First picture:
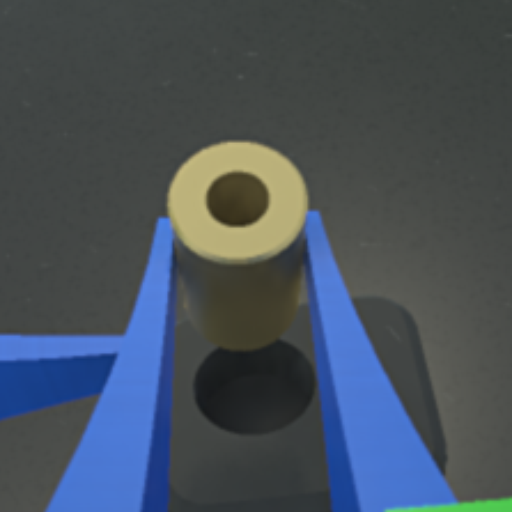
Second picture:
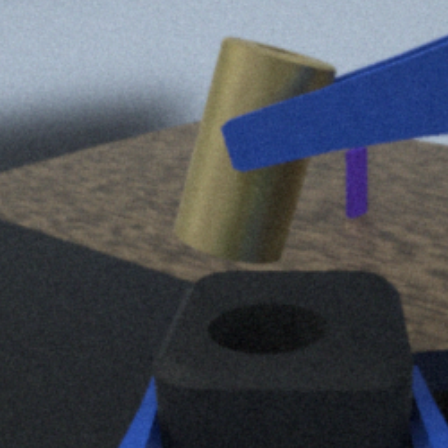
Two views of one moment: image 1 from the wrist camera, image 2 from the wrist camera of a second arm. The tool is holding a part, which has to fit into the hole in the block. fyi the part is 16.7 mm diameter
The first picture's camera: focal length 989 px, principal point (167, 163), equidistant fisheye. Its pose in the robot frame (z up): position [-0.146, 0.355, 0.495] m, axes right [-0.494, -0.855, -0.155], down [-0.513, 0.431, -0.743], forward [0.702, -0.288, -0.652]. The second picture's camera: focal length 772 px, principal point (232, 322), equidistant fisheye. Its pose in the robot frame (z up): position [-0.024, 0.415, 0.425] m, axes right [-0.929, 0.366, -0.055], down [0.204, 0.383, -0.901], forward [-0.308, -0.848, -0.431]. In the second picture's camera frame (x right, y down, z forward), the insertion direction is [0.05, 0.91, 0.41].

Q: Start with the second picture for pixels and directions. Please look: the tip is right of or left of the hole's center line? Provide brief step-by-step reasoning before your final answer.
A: Tip at (228, 240), hole at (267, 327)
Gap along the axis ≈ 14.3 mm
Pushed straight in, it lands at (233, 327)
Its miss has a component of 34.6 px left
Scale that way ≈ 6.39 px/mm
Offset = 34.6 / 6.39 = 5.4 mm
So: Left

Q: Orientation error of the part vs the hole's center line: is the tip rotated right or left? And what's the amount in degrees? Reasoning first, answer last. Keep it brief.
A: Tip at (228, 240)
20 mm back along its center line: (263, 113)
If it were straight, that would be at (220, 108)
The difference has a component of 42.4 px right
At about 7.03 px/mm, that's 42.4 / 7.03 = 6.0 mm
Its tail end leans asin(6.0 / 20) = 17° that way, so its tip points left
So: Left, 17°

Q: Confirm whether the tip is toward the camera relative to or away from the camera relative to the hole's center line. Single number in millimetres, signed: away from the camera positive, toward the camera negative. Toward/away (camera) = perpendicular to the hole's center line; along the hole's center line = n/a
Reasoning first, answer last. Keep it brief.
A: The second picture: tip at (228, 240), hole at (267, 327)
The first picture: tip at (242, 296), hole at (254, 383)
Let g be the gap along the axis, d the offset away from the second picture's camera, and s the offset to the right in the second picture
s ≈ -5.4 mm
In the second picture it looks 13.1 mm out along the axis: 0.91 g + 0.42 d + 0.01 s = 13.1
In the first picture it looks -0.2 mm across the axis (right is positive): 0.99 d + 0.11 s = -0.2
Solving: g = 14.3 mm, d = 0.4 mm
So: 0.4
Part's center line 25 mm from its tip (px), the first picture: (238, 215)
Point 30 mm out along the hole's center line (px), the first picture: (237, 249)
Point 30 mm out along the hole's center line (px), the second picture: (260, 136)
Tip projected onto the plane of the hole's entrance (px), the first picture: (249, 356)

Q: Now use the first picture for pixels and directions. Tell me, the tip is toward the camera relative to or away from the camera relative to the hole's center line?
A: Away

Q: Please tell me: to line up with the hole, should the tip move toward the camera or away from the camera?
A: Toward
